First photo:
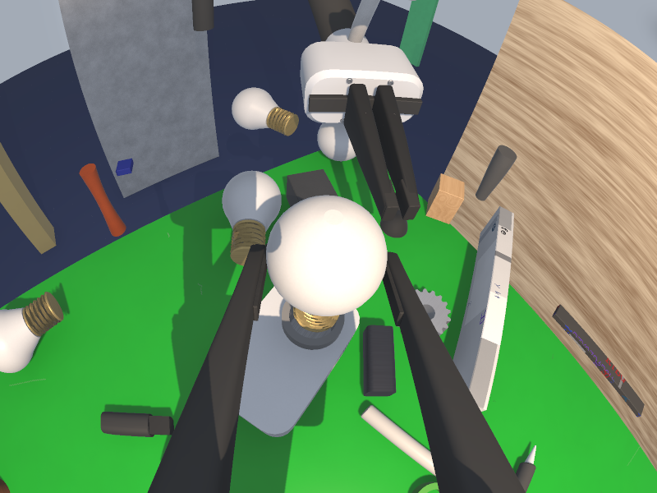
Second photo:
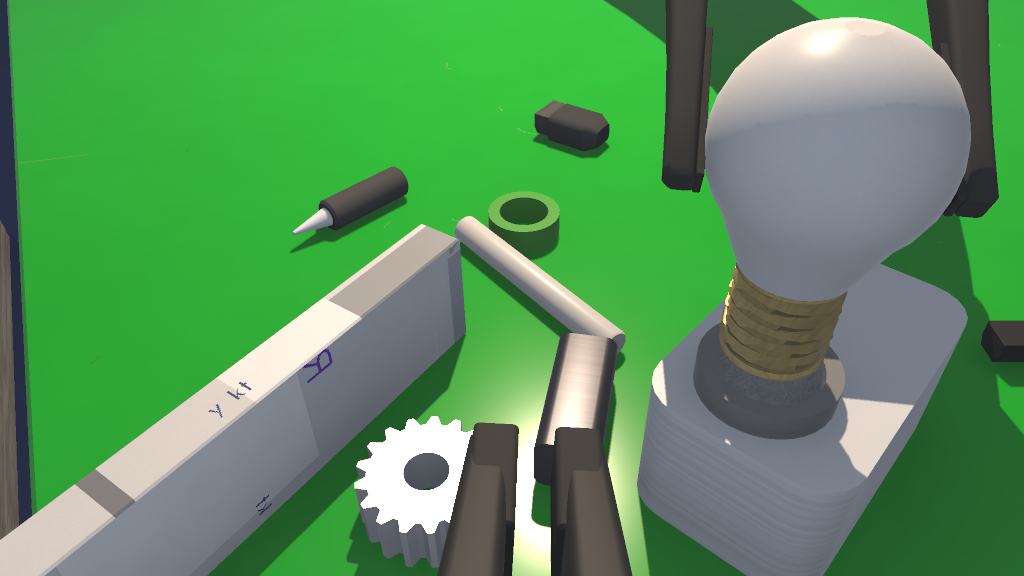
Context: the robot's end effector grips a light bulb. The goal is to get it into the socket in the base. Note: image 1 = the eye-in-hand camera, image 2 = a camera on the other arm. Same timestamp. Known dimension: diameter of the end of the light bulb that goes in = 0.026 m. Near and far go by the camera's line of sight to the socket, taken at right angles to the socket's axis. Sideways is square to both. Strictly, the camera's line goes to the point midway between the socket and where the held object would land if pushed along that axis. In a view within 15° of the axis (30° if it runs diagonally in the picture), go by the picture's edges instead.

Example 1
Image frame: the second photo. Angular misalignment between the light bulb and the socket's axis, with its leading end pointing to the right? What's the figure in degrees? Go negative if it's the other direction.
-1
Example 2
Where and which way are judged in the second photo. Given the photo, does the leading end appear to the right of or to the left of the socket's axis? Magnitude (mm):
left, 1 mm
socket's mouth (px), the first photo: [313, 315]
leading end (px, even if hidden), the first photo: [316, 311]
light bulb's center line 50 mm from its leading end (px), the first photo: [325, 263]
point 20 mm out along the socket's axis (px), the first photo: [316, 300]
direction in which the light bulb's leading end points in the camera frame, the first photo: [-0.11, 0.58, 0.81]
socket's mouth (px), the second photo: [769, 363]
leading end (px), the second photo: [769, 345]
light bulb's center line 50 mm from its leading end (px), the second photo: [821, 173]
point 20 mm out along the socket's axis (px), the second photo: [786, 304]
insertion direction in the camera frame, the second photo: [0.01, 0.77, 0.64]
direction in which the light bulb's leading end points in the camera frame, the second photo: [0.00, 0.77, 0.64]
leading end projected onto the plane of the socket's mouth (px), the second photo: [764, 363]
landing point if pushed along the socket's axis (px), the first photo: [315, 315]
